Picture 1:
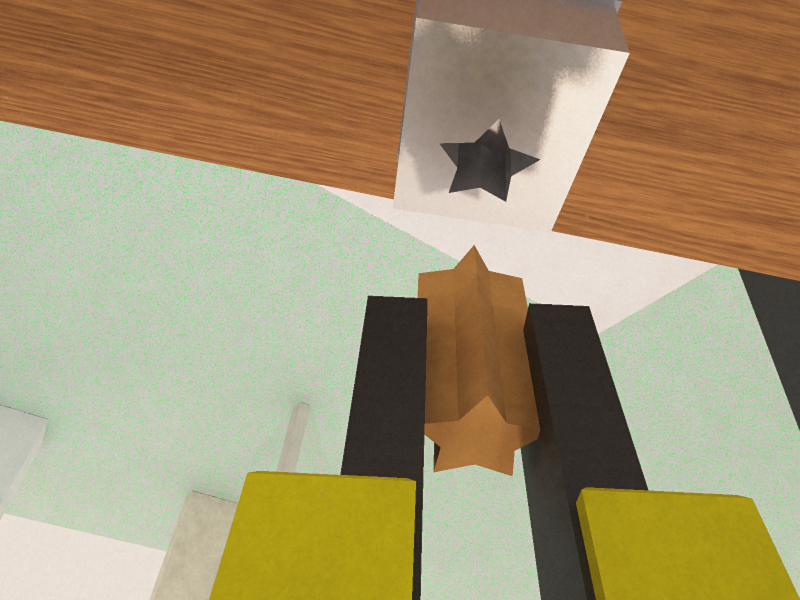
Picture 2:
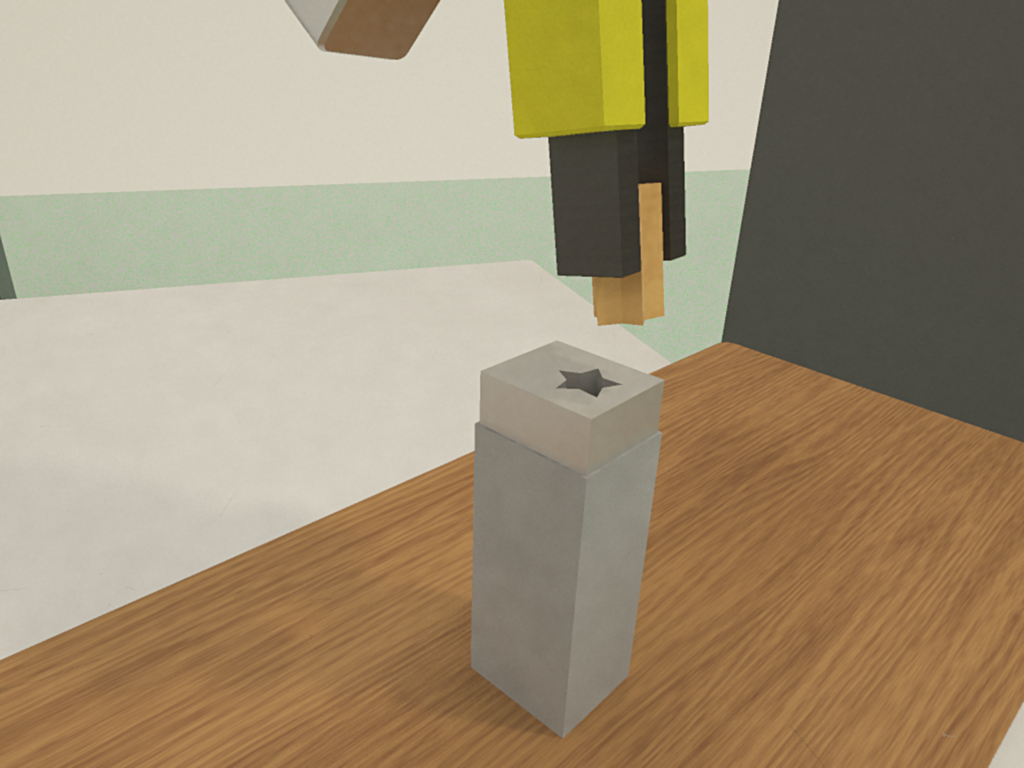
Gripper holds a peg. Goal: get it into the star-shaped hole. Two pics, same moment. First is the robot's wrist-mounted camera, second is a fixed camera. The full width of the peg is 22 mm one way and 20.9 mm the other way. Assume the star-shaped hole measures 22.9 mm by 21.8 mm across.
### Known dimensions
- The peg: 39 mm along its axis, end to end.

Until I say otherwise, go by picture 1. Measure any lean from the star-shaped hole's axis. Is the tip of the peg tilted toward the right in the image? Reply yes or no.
no

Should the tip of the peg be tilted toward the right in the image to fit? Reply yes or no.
yes

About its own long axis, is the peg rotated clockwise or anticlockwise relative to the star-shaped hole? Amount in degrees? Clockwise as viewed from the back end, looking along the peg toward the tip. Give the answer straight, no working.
6 degrees anticlockwise

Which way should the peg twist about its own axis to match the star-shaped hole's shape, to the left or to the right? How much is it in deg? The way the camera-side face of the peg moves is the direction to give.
6 degrees right

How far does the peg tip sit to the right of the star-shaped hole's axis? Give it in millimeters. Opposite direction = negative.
-3.2

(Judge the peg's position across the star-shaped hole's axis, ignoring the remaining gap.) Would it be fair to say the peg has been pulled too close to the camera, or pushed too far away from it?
pushed

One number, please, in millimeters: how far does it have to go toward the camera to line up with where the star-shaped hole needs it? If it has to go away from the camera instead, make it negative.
+12.9 mm

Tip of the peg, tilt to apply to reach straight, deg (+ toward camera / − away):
11°

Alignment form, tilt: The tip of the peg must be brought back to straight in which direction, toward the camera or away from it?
The tip must be brought back 11° toward the camera.

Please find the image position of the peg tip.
(468, 288)

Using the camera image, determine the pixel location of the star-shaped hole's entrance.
(486, 165)

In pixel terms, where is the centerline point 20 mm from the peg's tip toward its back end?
(473, 355)

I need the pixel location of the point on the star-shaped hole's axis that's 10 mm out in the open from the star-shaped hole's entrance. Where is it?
(485, 193)

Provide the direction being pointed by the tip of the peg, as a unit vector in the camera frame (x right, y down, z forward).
[0.04, -0.64, 0.77]

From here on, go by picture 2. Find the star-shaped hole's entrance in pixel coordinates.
(586, 381)

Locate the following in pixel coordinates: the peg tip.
(626, 318)

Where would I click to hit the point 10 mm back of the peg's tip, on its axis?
(625, 286)

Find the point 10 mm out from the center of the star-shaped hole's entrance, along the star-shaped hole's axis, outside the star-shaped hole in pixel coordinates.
(588, 353)

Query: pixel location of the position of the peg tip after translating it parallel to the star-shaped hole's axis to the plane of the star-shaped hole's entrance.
(618, 395)

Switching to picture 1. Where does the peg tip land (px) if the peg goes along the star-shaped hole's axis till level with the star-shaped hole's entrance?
(471, 208)

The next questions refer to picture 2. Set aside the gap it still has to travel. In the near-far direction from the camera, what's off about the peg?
It's too near the camera.
